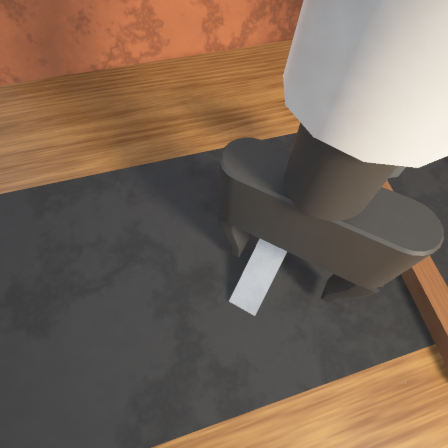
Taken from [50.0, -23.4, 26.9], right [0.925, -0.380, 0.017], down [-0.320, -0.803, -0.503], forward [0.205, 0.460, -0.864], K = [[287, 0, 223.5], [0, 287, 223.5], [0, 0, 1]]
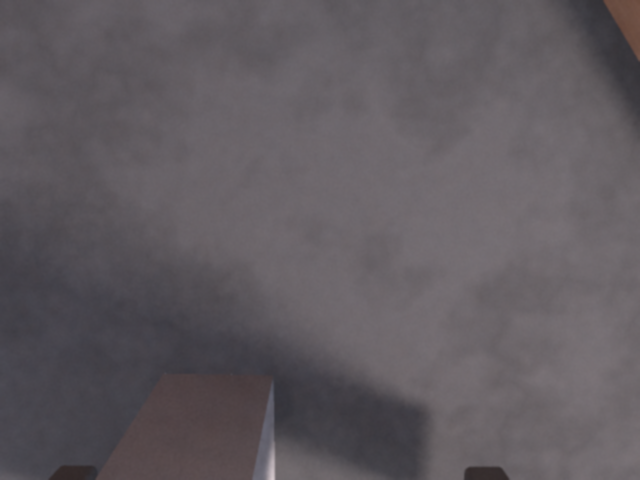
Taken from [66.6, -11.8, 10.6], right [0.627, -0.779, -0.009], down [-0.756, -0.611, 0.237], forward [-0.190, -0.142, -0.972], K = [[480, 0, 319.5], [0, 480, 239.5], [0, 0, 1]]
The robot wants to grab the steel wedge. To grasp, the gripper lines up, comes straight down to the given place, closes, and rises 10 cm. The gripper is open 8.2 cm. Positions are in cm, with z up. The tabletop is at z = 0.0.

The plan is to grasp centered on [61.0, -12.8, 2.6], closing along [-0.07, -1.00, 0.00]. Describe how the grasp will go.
It slips out as the fingers close.
